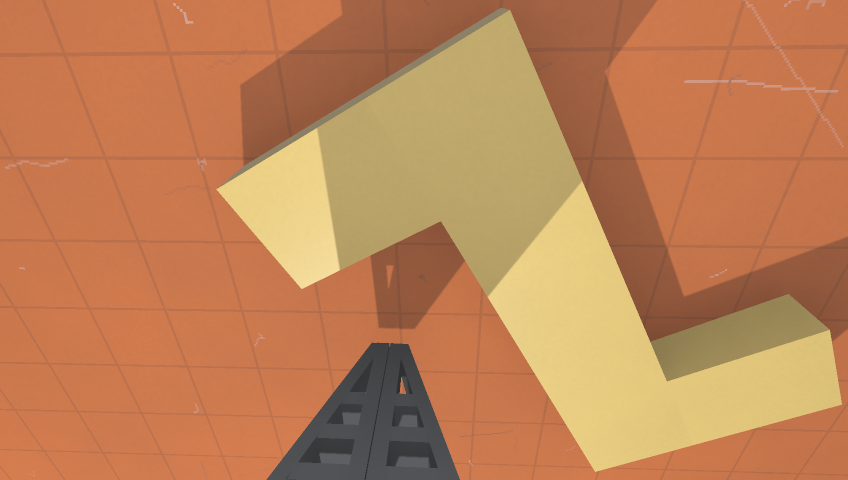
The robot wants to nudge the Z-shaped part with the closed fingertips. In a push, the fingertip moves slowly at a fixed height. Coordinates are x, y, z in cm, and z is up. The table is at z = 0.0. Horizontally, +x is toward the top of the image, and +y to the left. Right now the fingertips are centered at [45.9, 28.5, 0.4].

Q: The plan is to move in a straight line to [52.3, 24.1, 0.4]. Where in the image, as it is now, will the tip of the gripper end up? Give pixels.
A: [666, 38]

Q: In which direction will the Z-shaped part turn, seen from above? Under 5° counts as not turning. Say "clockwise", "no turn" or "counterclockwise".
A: clockwise
